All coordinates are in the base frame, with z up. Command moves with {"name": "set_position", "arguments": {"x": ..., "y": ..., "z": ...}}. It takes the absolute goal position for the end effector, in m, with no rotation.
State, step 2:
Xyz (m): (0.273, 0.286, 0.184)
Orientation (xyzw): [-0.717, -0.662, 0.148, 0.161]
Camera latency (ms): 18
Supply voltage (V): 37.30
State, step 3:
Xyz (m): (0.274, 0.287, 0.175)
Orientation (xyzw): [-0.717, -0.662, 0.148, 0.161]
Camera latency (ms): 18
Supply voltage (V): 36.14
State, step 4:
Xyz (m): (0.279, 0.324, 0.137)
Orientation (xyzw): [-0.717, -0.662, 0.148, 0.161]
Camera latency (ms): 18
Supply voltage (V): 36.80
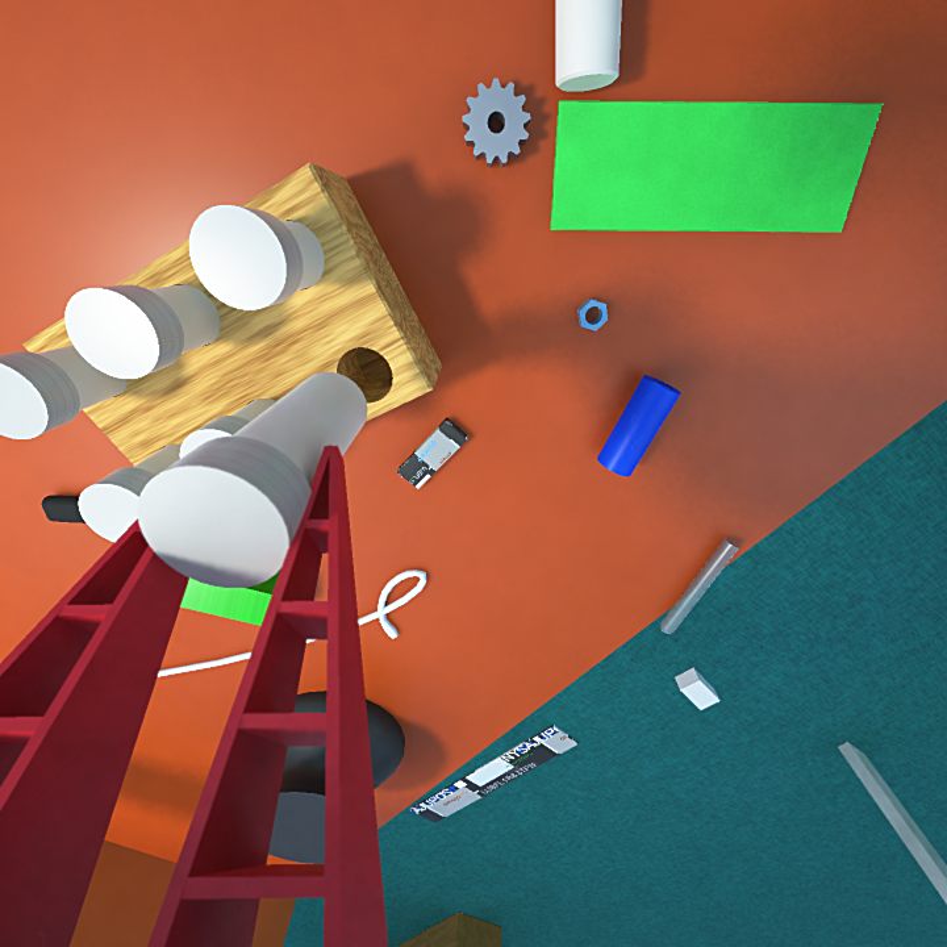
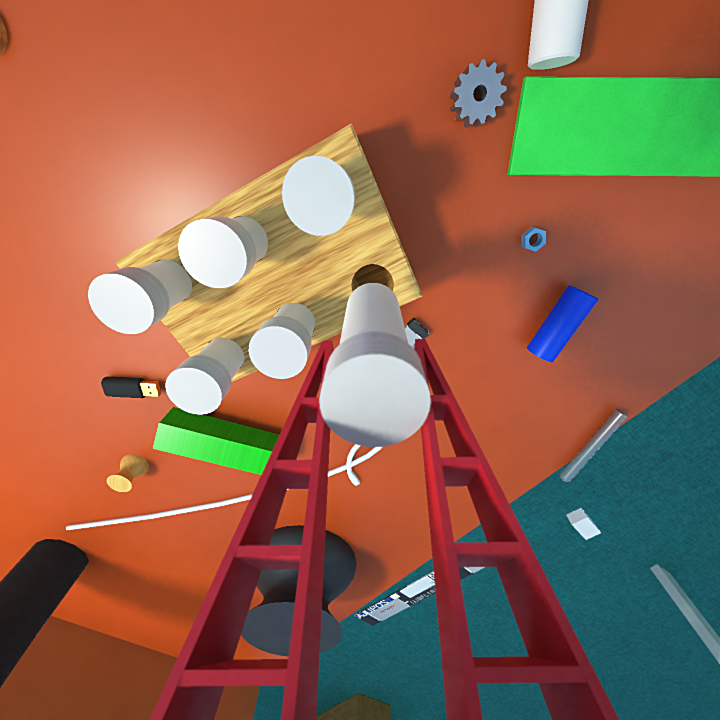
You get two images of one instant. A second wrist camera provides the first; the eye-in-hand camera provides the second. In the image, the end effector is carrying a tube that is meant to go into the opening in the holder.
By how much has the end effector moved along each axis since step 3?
(0.005, 0.037, -0.038)
